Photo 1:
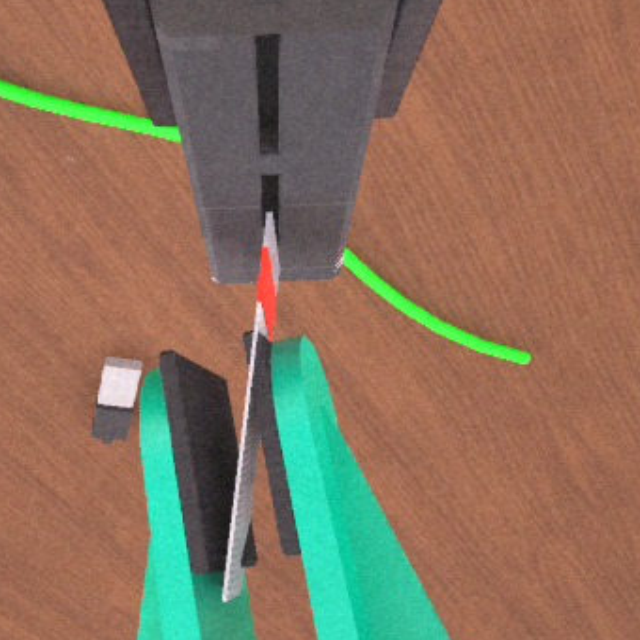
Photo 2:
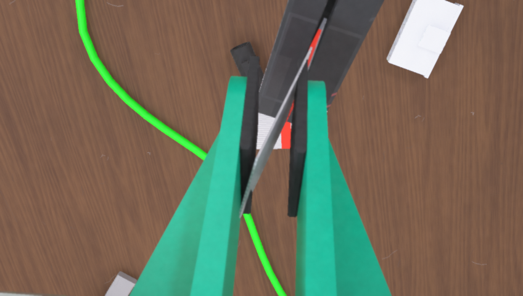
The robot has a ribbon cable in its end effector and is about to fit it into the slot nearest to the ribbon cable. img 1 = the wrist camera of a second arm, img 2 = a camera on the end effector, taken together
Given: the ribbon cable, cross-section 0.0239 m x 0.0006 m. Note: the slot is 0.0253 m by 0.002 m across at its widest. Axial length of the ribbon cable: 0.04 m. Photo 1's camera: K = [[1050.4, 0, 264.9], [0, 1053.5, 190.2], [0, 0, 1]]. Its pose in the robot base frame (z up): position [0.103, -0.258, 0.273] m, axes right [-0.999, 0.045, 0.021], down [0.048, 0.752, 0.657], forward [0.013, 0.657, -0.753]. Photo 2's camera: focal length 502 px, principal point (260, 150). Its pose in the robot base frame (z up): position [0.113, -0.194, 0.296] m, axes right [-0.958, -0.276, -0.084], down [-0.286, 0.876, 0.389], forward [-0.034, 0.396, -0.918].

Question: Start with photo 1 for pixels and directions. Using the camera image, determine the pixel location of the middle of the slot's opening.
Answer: (271, 213)

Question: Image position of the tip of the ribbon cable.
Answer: (273, 242)

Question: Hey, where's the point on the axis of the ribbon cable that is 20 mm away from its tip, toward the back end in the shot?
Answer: (254, 411)

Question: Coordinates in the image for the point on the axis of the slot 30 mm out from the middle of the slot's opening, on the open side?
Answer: (283, 484)

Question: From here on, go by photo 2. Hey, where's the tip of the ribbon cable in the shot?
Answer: (310, 59)

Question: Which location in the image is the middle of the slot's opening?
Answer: (319, 33)

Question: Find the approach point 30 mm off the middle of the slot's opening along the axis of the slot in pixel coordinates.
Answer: (297, 136)

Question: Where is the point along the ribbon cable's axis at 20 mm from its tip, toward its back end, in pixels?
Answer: (281, 119)

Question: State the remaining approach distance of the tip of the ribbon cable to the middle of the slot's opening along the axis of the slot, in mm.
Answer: 1.6 mm

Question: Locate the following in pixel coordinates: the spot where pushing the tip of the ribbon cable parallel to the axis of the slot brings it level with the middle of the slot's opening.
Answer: (311, 54)

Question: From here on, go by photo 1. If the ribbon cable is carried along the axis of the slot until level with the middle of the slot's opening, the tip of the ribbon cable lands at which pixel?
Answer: (273, 230)

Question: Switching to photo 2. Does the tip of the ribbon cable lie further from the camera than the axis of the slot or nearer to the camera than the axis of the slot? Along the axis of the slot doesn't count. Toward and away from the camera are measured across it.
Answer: Further

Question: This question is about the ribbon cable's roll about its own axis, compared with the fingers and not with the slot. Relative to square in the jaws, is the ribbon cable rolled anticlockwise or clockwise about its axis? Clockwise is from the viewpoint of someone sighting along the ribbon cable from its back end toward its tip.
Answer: Clockwise

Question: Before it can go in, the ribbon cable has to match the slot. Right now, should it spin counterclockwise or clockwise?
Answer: clockwise

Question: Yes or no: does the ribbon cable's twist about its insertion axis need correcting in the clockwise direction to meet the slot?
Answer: Yes

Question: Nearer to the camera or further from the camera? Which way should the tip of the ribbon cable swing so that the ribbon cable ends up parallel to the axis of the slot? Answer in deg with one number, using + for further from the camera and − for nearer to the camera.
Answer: 0

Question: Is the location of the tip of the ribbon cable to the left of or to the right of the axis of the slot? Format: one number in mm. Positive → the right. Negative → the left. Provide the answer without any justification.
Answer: -0.6

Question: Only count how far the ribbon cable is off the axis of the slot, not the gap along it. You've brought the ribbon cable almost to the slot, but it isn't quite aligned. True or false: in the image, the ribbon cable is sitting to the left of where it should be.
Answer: True

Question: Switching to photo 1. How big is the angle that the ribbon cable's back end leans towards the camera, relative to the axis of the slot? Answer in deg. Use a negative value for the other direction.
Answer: -1
